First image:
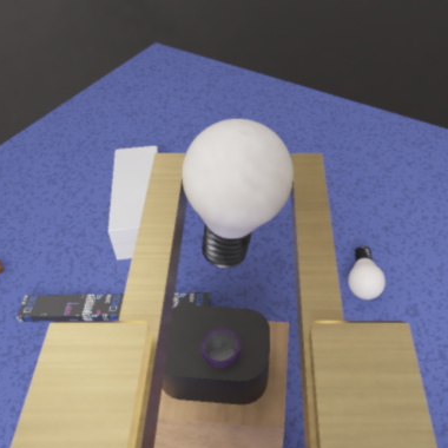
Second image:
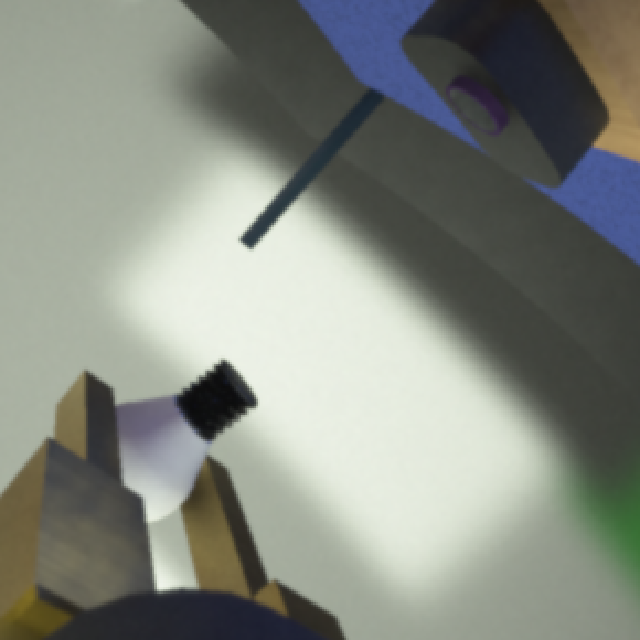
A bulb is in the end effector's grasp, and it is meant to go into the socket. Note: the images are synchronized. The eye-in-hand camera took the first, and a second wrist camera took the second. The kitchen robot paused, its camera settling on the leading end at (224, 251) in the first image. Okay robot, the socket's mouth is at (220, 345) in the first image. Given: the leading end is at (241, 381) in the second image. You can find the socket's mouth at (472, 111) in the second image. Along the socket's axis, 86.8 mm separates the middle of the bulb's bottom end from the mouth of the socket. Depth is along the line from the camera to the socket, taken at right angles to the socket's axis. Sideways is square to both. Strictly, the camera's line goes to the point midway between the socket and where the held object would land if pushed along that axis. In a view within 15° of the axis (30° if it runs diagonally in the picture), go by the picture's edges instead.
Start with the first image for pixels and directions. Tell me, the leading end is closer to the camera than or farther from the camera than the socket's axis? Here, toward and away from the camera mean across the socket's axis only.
closer
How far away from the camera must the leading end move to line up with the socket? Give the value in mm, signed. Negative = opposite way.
18.1
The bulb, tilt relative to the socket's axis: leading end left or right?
left
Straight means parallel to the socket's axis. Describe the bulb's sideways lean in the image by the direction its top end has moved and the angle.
Right, 9°
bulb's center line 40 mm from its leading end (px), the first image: (242, 148)
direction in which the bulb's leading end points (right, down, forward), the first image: [-0.16, 0.72, 0.67]
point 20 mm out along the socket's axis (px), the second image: (424, 167)
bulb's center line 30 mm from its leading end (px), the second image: (140, 459)
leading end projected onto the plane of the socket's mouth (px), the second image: (495, 95)
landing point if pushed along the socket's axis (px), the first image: (234, 383)
